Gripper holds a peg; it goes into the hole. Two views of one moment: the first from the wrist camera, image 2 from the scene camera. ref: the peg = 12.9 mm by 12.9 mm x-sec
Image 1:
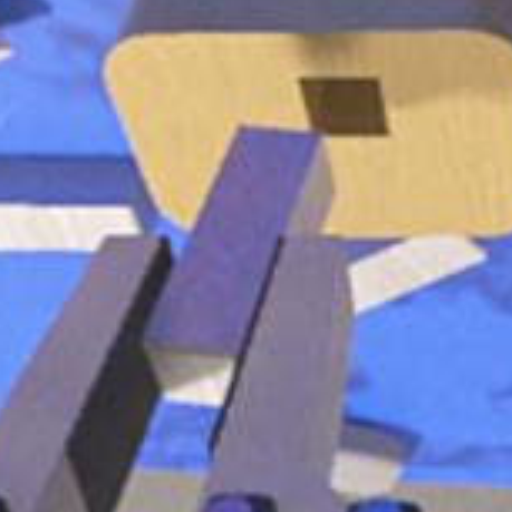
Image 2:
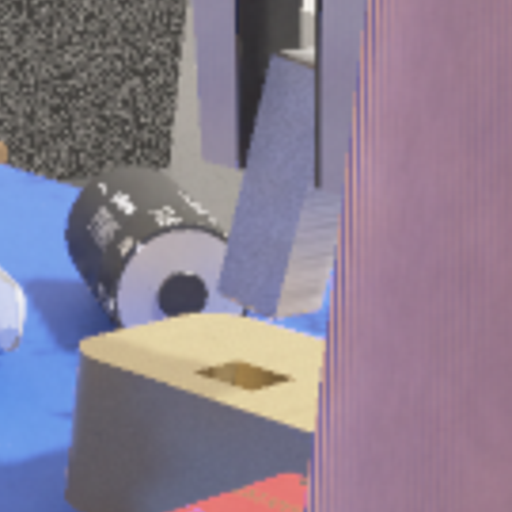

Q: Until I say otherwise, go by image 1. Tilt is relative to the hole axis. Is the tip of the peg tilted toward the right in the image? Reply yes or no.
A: yes
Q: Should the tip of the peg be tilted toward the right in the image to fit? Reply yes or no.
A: no
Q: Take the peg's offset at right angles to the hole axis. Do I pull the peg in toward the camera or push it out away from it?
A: Push it out away from the camera, 1.9 mm.
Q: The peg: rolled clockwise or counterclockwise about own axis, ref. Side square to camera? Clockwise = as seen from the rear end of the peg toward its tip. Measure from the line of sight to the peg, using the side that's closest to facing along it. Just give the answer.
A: counterclockwise
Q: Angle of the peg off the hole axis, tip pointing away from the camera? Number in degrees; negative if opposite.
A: -2.6
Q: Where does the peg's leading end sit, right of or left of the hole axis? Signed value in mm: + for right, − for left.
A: -6.7
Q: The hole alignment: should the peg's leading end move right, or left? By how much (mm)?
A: right, 6.7 mm
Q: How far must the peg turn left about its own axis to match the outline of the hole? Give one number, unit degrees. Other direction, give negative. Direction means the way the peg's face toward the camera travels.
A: 1.4
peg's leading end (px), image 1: (290, 155)
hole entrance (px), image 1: (344, 107)
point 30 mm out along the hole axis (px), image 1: (318, 246)
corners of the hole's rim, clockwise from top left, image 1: (296, 77), (379, 76), (390, 136), (312, 137)
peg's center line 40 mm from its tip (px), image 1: (203, 369)
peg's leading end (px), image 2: (267, 303)
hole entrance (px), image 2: (244, 375)
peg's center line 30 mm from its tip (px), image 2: (310, 130)
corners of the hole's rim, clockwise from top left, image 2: (192, 372), (237, 360), (296, 378), (251, 391)
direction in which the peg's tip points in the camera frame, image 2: [-0.15, 0.86, 0.48]
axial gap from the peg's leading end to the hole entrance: 15.0 mm
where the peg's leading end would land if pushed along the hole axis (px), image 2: (256, 387)
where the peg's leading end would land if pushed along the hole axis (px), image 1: (304, 89)
